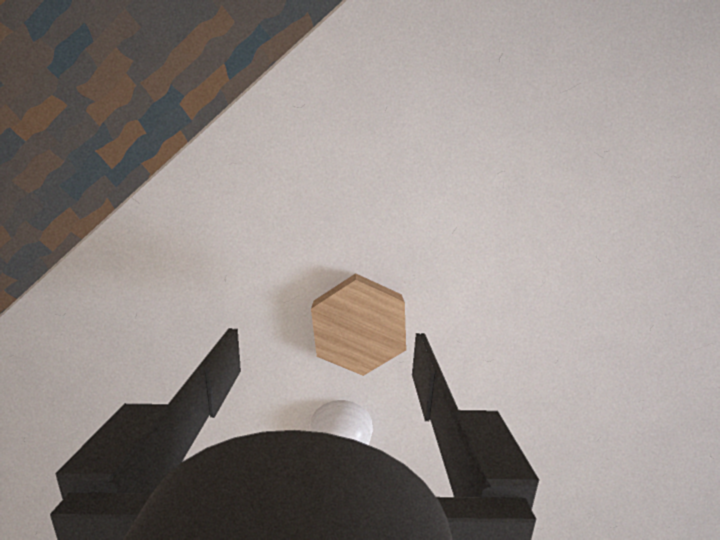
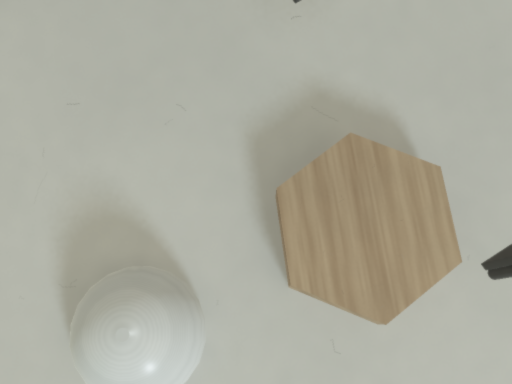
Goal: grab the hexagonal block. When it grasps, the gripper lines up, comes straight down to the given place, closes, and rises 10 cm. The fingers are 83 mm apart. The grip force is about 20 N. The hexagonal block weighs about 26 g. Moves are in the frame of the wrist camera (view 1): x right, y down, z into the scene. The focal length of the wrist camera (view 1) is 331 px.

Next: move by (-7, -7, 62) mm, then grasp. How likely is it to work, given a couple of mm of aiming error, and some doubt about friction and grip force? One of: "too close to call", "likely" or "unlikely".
unlikely
